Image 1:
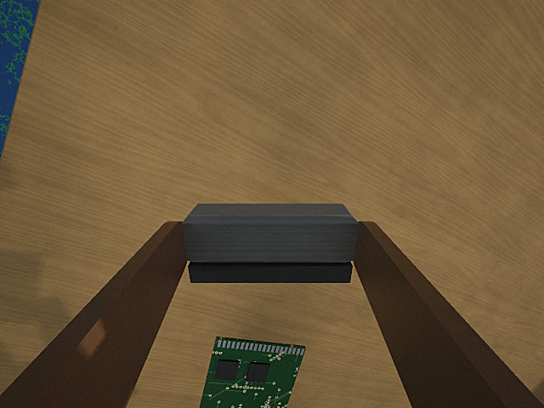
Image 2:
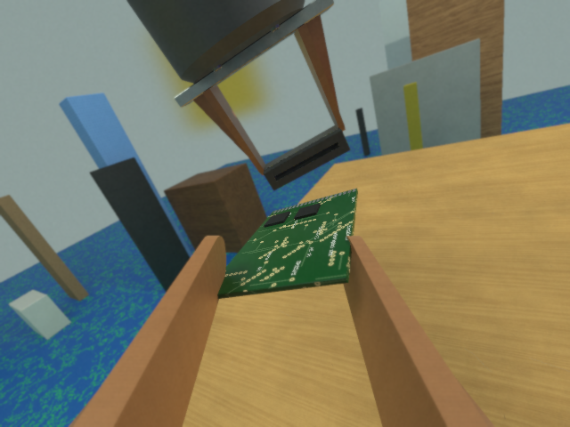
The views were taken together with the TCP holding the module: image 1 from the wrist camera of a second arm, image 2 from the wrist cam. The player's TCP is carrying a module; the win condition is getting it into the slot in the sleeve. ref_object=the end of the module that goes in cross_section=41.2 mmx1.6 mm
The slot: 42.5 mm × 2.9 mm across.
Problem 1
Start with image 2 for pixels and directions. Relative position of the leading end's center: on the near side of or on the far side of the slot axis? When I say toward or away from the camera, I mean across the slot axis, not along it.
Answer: Far side
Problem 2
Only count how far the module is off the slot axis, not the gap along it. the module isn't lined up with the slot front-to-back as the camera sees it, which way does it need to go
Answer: forward, toward the camera
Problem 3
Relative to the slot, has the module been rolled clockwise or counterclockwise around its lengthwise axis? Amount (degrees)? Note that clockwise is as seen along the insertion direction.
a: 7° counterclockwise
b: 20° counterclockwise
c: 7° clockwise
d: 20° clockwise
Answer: c
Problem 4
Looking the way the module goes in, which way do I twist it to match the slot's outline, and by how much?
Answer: Counterclockwise, 7°
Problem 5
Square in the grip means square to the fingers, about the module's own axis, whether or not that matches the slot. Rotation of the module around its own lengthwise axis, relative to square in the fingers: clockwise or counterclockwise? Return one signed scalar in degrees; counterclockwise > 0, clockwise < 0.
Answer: 22
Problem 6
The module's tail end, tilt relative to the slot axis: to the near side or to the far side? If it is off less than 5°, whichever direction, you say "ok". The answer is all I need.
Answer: Near side
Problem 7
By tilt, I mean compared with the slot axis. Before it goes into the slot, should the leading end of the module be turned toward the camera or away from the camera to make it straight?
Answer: toward
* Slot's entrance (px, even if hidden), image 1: (270, 271)
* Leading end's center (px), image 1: (262, 342)
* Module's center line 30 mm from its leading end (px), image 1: (247, 395)
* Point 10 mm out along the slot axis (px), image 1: (270, 293)
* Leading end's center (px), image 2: (312, 201)
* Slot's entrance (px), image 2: (306, 162)
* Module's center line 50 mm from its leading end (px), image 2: (278, 264)
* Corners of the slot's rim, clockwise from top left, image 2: (274, 176), (337, 142), (339, 146), (276, 180)
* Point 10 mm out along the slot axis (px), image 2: (307, 166)
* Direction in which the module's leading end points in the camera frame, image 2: [0.29, -0.40, 0.87]
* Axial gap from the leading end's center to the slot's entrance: 43.0 mm
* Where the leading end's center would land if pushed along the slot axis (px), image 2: (305, 174)
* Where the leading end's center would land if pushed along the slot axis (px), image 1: (260, 260)
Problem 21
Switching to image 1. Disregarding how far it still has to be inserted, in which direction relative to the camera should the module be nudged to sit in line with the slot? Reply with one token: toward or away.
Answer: toward
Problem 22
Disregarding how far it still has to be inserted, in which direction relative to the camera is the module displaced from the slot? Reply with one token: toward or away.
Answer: away
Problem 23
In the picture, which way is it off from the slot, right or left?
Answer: left
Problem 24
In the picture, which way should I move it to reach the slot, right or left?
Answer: right
